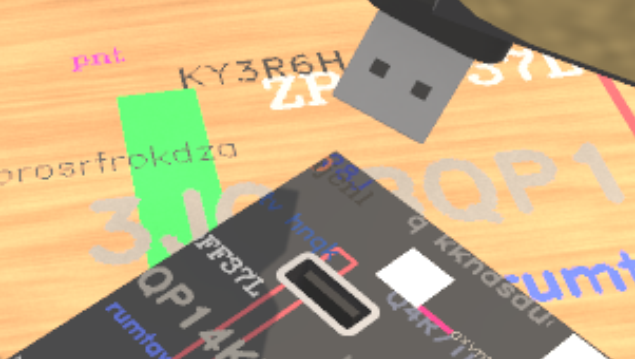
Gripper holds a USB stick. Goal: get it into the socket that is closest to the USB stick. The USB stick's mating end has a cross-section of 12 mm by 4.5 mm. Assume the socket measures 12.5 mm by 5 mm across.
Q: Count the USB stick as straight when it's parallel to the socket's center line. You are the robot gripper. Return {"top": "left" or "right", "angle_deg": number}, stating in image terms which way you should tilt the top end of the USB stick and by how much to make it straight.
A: {"top": "left", "angle_deg": 19.8}
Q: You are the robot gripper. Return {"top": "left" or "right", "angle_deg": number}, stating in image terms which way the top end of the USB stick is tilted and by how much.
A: {"top": "right", "angle_deg": 19.8}
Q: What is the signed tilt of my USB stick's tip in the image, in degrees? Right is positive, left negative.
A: -19.8°
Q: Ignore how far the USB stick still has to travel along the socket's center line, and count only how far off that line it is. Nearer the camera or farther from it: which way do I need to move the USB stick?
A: Nearer the camera.
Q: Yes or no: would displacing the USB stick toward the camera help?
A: Yes
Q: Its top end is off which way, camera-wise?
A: Away from the camera.
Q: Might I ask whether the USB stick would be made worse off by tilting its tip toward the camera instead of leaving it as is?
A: Yes
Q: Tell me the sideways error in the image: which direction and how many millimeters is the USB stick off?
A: Right, 3.0 mm
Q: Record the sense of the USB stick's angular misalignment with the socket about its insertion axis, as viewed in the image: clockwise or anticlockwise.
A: anticlockwise
